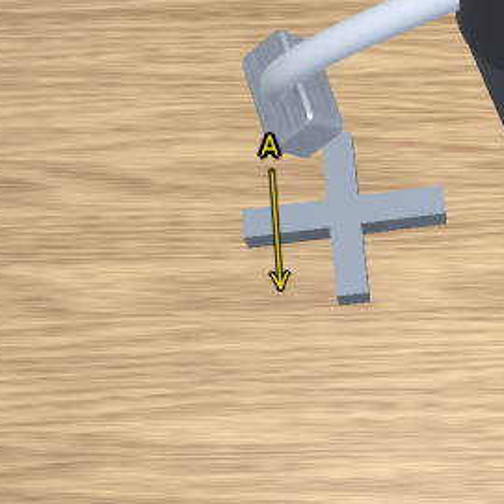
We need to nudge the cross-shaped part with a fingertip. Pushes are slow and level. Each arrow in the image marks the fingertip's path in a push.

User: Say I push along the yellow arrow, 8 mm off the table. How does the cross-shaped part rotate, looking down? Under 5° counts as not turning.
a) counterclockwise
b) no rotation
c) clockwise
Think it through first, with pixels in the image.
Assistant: The push goes from (271, 171) to (280, 288).
In the image, it goes mostly down.
The center of mass is at (345, 216).
The push's line passes left of the center of mass.
Pushing down, left of the center of mass, turns it counterclockwise.
Answer: a
